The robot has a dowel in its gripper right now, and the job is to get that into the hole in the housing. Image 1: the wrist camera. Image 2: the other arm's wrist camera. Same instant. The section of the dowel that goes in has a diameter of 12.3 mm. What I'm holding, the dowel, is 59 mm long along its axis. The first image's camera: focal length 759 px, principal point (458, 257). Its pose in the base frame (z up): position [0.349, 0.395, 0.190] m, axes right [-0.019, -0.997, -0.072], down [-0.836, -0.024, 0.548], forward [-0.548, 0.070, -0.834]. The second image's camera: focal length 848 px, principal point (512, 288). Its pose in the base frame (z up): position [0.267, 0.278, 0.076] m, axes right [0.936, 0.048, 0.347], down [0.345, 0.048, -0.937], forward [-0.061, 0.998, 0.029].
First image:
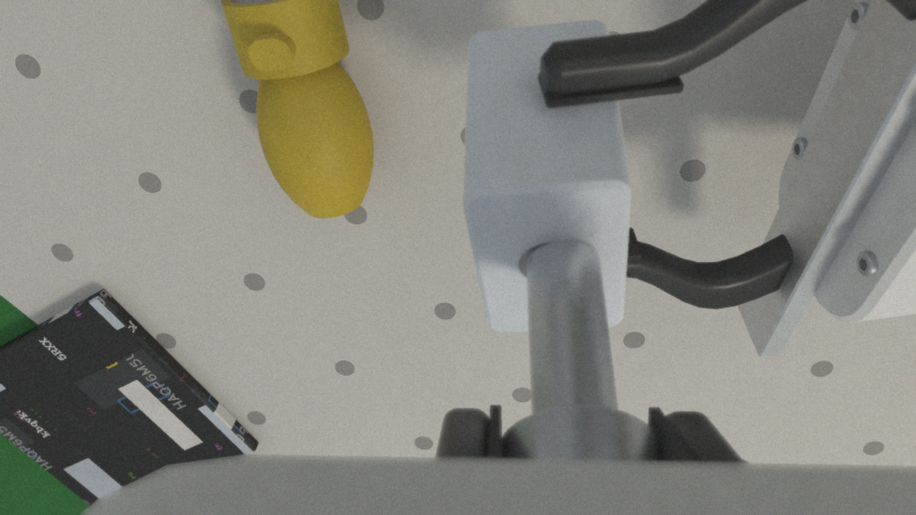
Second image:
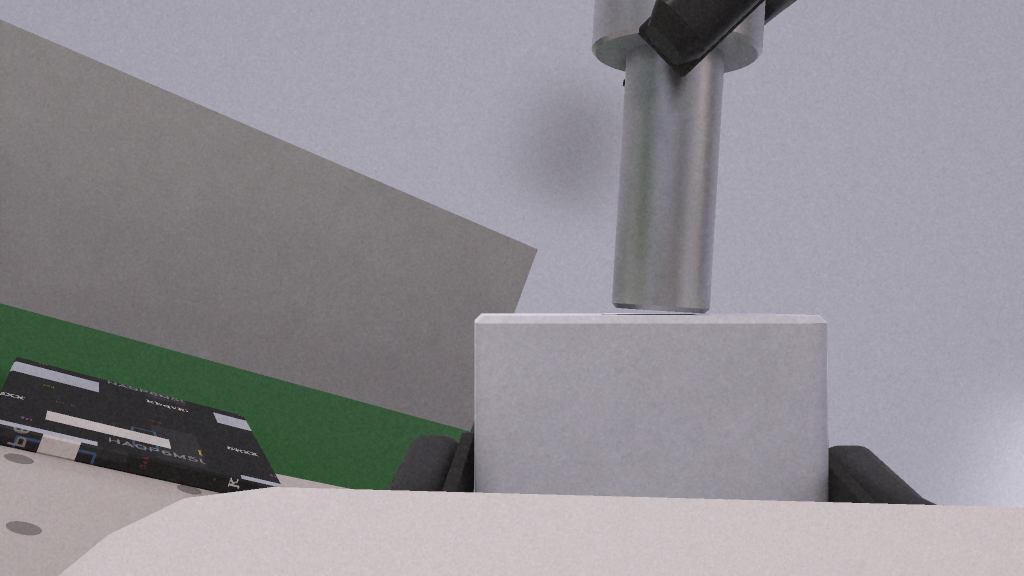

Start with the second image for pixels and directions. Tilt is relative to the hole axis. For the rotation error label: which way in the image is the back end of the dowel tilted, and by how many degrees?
Right, 4°
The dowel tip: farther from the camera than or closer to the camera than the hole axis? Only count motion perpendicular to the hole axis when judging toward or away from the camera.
closer
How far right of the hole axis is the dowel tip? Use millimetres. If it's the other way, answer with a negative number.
1.3
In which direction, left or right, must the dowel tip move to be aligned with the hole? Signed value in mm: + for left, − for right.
1.3
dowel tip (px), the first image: (562, 262)
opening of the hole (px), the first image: (555, 264)
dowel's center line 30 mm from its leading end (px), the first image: (575, 425)
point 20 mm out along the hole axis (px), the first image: (561, 369)
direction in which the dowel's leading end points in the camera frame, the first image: [0.03, -0.77, 0.64]
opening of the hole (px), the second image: (649, 314)
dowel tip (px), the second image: (660, 310)
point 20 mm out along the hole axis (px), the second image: (649, 158)
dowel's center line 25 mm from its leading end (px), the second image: (671, 113)
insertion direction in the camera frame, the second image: [0.00, 1.00, -0.02]
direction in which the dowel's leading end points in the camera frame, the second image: [-0.06, 1.00, -0.01]
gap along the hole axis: 0.5 mm
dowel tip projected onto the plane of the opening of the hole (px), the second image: (660, 314)
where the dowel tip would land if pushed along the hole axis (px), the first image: (562, 260)
